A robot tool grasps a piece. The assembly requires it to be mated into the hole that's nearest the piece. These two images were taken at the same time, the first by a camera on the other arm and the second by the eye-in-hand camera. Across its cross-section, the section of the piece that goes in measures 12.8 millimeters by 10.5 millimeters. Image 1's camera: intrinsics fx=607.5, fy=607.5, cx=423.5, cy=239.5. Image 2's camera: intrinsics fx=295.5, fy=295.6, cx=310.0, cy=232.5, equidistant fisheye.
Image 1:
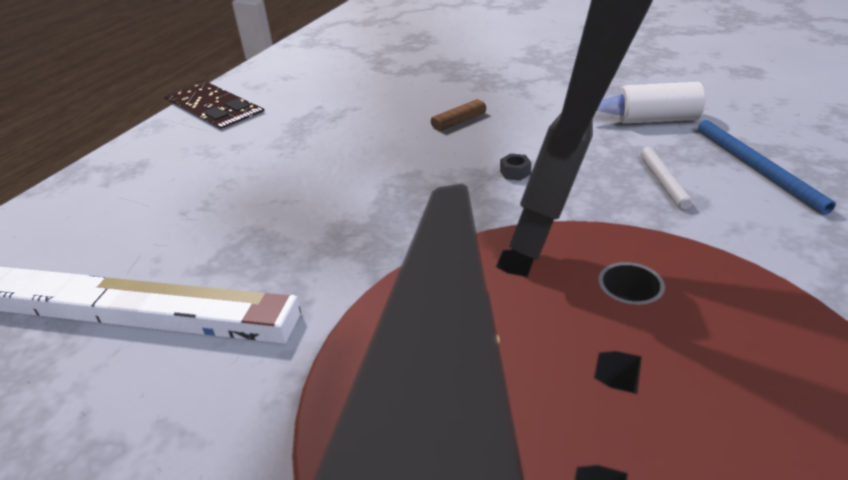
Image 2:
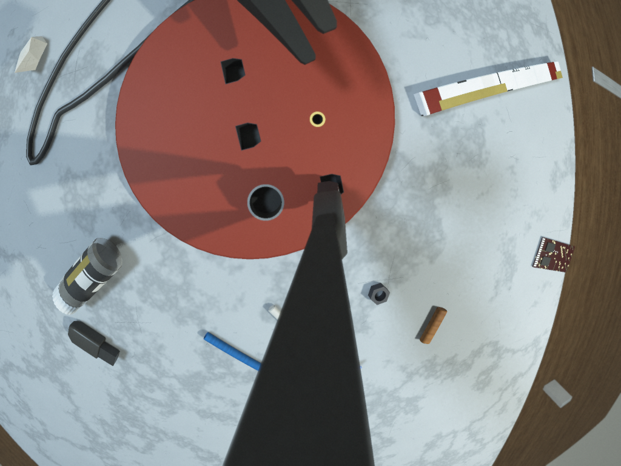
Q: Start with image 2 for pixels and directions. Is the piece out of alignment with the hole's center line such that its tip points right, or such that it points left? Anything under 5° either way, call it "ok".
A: Right

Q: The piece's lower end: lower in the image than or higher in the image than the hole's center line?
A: Lower

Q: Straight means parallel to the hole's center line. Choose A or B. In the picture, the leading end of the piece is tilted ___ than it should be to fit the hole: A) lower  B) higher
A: B

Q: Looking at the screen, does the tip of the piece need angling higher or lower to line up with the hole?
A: Lower

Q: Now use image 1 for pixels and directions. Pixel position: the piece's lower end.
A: (525, 248)

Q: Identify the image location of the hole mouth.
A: (515, 261)

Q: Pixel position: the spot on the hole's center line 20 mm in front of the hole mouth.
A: (517, 213)

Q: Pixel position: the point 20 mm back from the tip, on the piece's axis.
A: (546, 195)

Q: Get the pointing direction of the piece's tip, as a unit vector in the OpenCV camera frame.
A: [-0.28, 0.89, 0.37]

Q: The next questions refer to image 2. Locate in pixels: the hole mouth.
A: (332, 186)

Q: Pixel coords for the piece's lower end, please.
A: (329, 191)

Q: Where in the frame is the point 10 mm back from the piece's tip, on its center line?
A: (329, 201)

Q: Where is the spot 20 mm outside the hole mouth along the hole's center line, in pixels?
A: (339, 191)

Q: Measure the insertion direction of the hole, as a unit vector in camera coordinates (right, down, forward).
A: [-0.11, -0.28, 0.95]

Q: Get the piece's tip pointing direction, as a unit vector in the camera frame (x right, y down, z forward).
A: [0.05, -0.63, 0.77]

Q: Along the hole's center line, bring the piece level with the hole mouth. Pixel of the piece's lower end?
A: (327, 189)

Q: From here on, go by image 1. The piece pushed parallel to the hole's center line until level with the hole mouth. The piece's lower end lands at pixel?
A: (524, 260)
